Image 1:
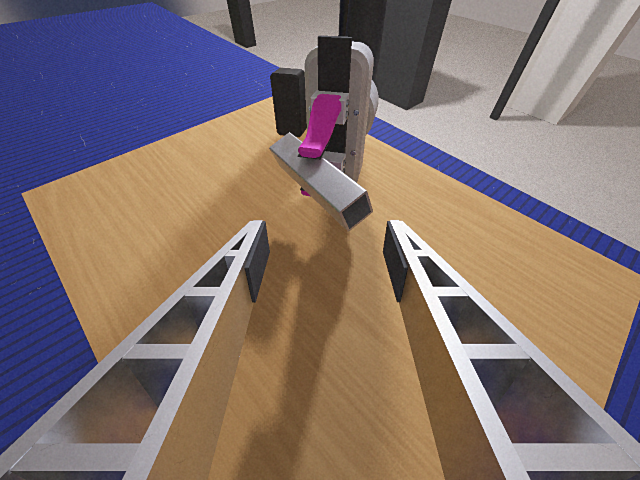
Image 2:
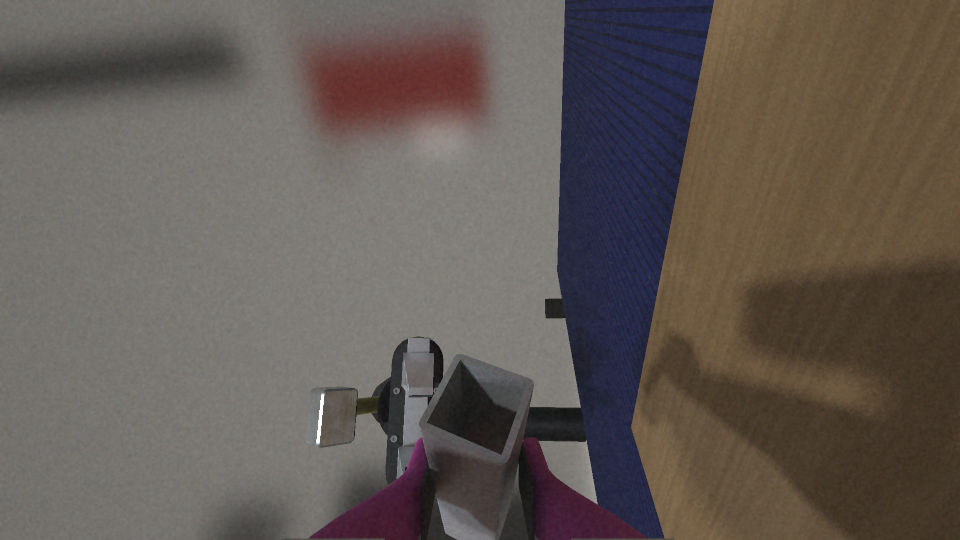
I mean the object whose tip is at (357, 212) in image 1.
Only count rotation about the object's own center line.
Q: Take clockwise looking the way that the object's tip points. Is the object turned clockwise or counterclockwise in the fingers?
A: Clockwise
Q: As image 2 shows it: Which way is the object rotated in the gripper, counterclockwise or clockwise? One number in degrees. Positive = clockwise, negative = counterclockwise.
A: 22.8
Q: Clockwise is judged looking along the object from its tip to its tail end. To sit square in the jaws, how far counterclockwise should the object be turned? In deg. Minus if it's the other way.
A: -22.8
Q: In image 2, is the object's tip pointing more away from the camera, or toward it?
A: Away
